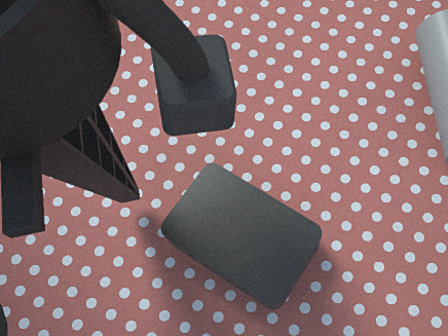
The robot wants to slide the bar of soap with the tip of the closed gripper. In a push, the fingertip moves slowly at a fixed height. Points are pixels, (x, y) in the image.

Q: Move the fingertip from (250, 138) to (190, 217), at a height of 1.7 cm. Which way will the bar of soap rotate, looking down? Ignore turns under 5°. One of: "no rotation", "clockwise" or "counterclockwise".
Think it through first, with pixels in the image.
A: In the image, it goes mostly down.
The center of mass is at (242, 235).
The push's line passes left of the center of mass.
Pushing down, left of the center of mass, turns it counterclockwise.
Answer: counterclockwise
